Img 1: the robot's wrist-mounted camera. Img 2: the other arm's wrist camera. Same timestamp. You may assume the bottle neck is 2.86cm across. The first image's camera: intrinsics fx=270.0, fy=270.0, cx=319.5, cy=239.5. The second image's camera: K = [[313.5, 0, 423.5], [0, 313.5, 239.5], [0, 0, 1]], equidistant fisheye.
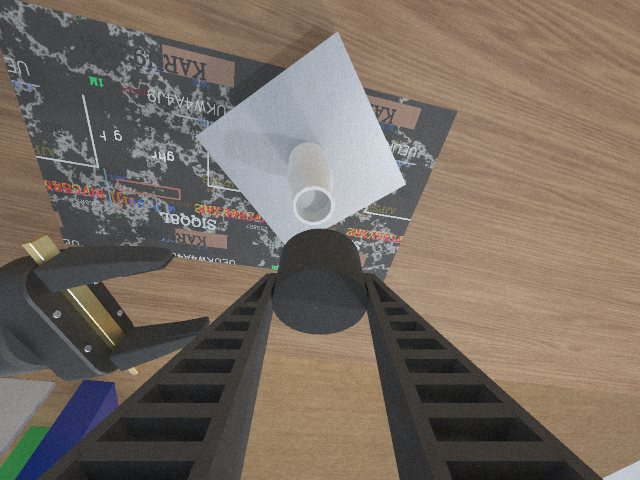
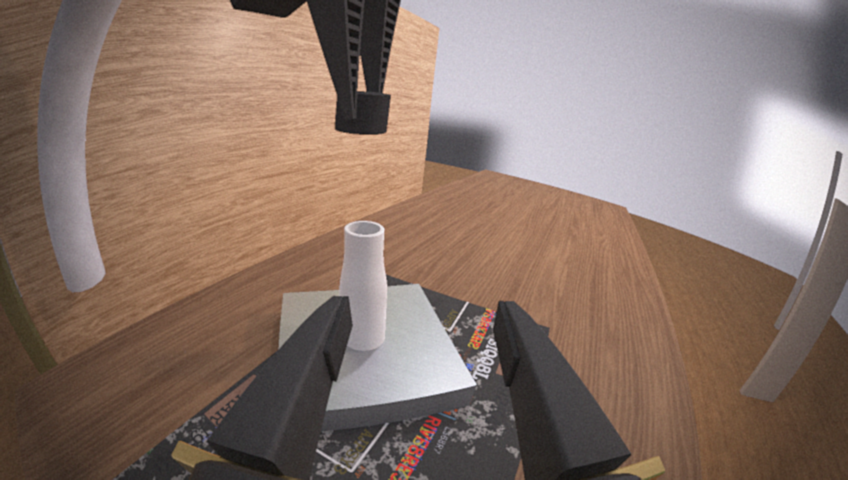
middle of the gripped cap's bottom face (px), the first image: (320, 261)
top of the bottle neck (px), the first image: (313, 206)
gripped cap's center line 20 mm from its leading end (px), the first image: (320, 295)
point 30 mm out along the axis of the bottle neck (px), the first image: (316, 228)
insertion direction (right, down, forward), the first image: [-0.07, -0.53, 0.84]
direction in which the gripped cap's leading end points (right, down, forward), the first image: [0.00, -0.58, 0.82]
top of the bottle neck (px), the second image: (364, 228)
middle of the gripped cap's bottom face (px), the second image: (360, 130)
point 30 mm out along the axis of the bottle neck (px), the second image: (365, 187)
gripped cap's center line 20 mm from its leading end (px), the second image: (363, 99)
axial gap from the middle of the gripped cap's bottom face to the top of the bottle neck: 6.86 cm
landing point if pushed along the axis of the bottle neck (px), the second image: (356, 227)
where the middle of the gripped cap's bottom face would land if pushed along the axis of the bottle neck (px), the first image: (312, 198)
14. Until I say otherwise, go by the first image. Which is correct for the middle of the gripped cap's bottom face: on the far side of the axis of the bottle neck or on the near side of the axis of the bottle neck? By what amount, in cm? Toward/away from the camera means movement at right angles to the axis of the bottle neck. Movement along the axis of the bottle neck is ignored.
near side, 0.59 cm
